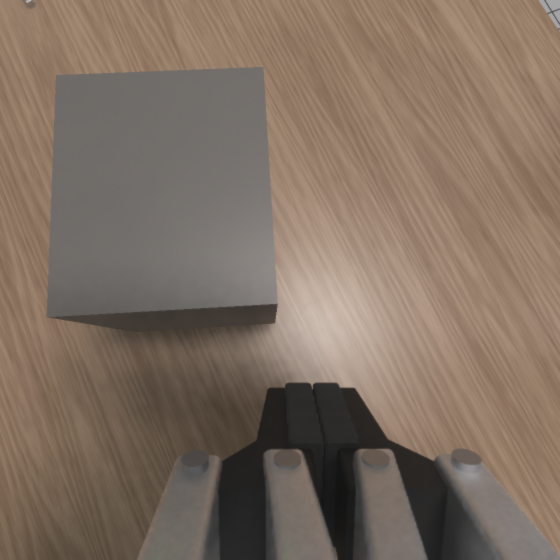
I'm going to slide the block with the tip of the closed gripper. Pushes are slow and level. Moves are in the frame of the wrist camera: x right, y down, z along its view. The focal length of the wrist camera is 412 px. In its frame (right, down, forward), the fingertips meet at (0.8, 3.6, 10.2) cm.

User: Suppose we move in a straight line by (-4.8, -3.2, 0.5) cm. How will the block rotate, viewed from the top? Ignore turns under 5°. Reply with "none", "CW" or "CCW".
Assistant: CW

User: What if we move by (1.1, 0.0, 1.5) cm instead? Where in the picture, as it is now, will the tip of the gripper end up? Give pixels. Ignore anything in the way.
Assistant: (345, 407)
